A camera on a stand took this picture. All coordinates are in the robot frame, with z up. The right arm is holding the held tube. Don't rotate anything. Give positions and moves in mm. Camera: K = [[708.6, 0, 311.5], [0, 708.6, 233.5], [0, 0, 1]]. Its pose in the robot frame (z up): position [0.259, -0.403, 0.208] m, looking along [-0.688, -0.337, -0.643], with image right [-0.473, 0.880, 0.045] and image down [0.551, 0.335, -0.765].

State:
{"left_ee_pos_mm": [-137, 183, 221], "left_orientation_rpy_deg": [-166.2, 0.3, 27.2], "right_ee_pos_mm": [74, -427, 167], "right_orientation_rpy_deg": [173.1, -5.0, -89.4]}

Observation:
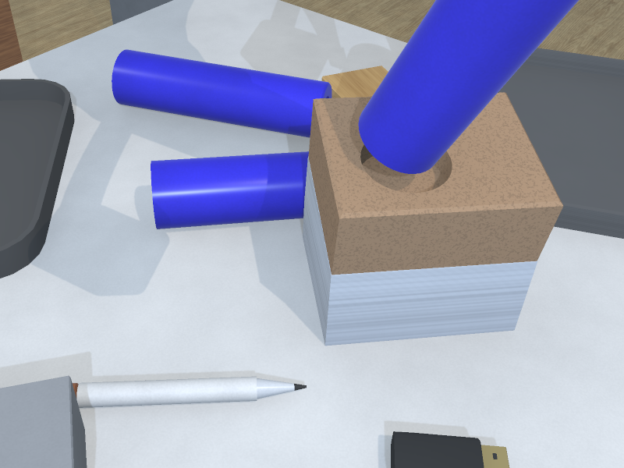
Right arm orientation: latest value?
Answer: [173.1, -5.0, -89.4]
